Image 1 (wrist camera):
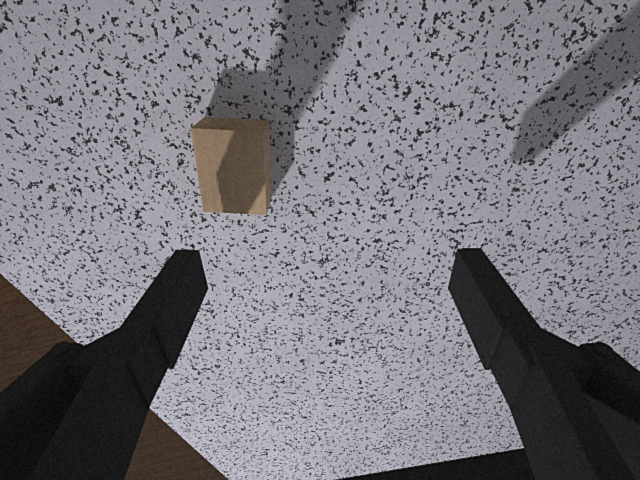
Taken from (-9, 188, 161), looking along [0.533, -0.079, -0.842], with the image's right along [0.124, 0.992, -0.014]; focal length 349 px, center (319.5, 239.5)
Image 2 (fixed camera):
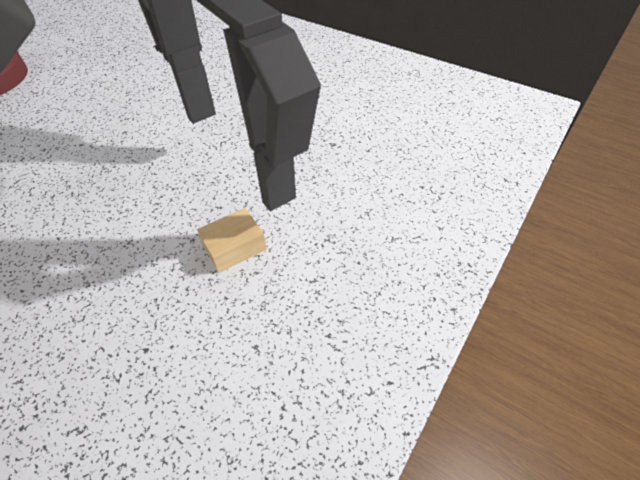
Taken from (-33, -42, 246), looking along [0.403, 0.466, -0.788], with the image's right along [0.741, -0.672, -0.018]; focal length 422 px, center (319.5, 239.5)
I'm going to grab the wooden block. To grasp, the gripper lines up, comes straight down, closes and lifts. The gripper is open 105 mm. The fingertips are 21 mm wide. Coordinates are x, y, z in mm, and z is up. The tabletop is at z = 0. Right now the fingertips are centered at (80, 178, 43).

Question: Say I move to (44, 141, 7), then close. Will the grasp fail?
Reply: No

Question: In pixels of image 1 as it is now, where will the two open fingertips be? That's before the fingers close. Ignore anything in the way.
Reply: (126, 169) and (351, 167)
